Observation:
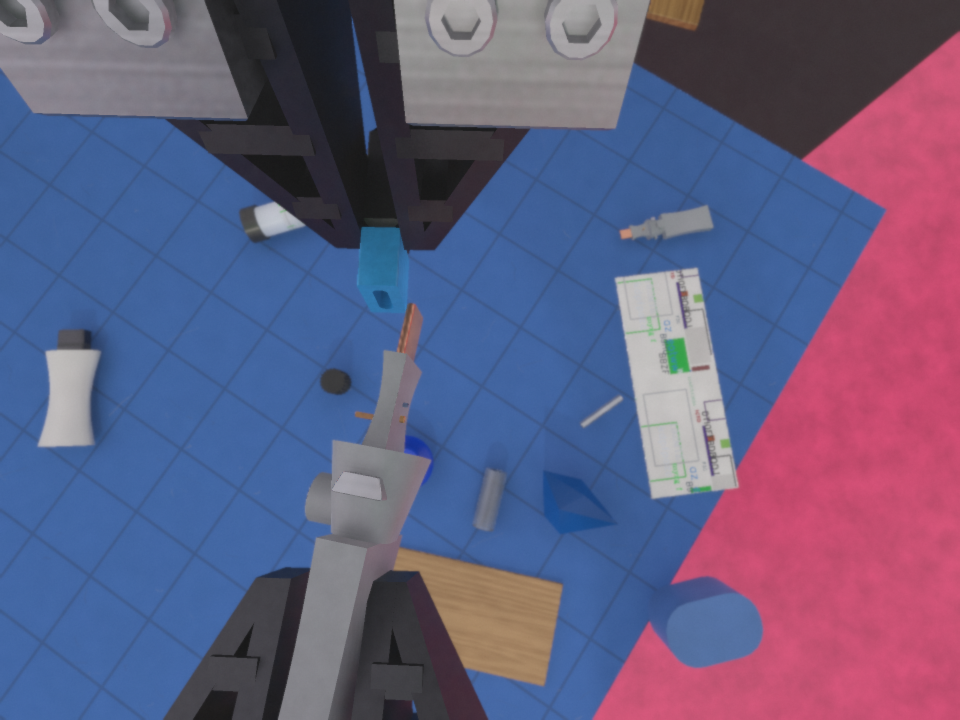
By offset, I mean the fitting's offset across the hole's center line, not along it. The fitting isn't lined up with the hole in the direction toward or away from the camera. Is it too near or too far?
Too near

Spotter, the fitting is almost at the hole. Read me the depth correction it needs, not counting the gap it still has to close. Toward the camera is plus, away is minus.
-2 mm

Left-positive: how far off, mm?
-4 mm

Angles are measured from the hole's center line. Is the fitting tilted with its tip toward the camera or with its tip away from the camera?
It's tilted 2° with its tip toward the camera.

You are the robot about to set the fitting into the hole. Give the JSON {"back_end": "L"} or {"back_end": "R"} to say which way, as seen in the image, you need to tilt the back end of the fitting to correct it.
{"back_end": "R"}

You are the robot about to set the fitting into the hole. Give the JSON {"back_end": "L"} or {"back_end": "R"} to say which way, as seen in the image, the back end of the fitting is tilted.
{"back_end": "L"}
